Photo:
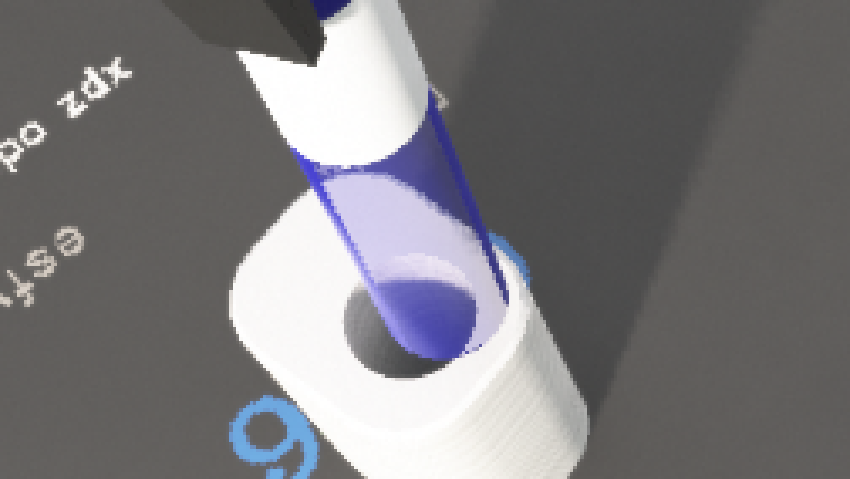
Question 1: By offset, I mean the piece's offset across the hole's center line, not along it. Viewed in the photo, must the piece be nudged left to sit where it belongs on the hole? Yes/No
Yes
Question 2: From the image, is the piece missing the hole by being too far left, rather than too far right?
No
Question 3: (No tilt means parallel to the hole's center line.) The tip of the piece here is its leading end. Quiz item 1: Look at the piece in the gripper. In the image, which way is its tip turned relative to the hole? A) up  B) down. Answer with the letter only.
B
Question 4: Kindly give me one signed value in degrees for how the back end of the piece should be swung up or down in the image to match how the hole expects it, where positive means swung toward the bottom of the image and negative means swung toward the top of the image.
+3°
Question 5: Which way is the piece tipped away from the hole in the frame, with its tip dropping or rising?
dropping
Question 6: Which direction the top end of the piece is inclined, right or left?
It is inclined to the right.
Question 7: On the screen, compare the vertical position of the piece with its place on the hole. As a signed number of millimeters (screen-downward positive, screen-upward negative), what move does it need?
-1.8 mm
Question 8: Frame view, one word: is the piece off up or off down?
down
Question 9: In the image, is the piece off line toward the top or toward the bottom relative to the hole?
Toward the bottom
